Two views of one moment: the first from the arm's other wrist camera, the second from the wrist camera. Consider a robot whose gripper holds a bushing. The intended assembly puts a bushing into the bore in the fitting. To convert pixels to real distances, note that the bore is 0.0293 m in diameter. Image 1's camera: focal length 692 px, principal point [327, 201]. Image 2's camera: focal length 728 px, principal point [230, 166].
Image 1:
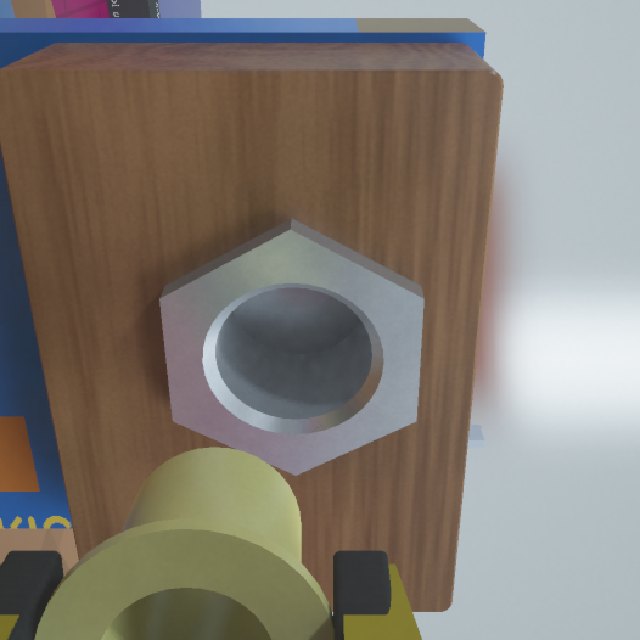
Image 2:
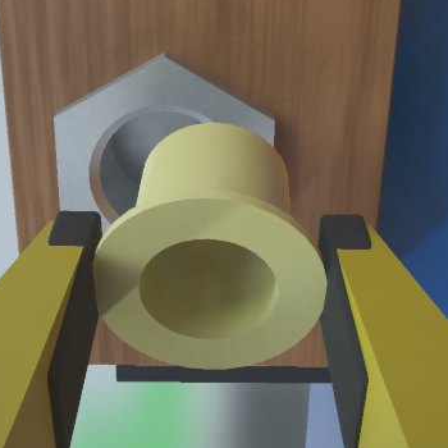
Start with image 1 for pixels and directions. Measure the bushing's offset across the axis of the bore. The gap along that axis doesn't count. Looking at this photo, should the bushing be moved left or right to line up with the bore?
It should be moved right.
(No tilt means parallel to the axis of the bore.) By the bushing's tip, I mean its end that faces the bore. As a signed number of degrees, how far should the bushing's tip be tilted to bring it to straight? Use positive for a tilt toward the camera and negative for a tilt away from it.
+14°
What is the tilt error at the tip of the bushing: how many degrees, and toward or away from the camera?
14° away from the camera
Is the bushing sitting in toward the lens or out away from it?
out
